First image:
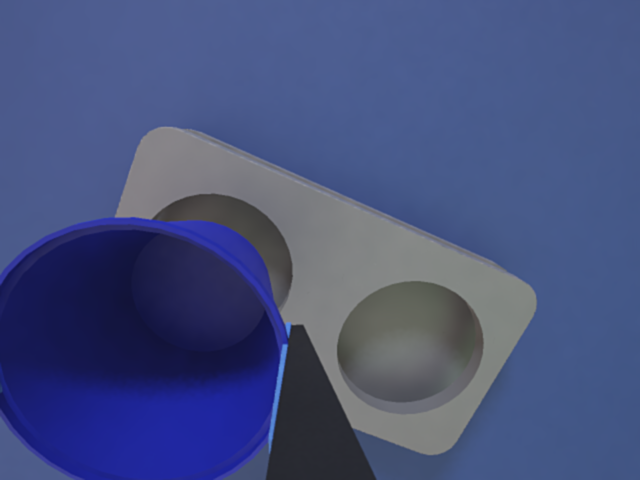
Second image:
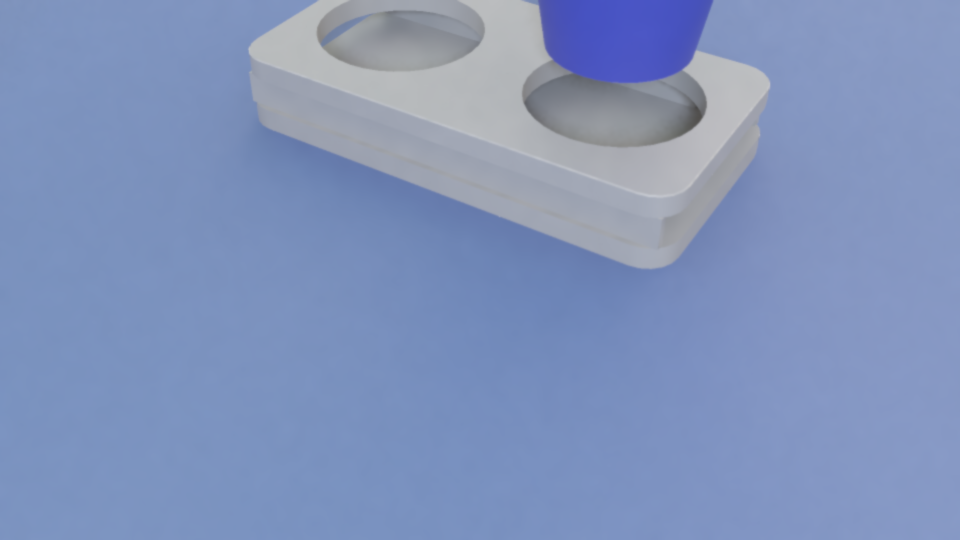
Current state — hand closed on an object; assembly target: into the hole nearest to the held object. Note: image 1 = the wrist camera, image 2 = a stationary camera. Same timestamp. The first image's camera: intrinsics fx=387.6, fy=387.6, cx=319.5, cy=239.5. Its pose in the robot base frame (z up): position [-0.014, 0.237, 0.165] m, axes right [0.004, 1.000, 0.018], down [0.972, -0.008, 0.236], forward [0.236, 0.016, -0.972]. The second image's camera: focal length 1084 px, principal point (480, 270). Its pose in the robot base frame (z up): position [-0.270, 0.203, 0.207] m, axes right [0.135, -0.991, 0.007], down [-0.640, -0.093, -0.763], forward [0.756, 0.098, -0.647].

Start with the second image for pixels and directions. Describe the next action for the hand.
It's lined up and straight, so push it straight in.
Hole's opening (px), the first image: (214, 271)
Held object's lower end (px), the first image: (200, 289)
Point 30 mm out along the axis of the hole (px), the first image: (189, 303)
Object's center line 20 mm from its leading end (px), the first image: (180, 315)
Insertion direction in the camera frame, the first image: [-0.02, -0.24, 0.97]
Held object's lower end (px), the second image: (619, 44)
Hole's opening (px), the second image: (613, 95)
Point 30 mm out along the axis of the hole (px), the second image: (622, 8)
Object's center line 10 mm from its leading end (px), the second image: (622, 14)
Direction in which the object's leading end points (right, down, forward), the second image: [-0.01, 0.76, 0.65]
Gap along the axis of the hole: 18.2 mm
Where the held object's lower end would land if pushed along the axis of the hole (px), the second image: (613, 95)
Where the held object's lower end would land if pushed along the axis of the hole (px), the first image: (214, 271)
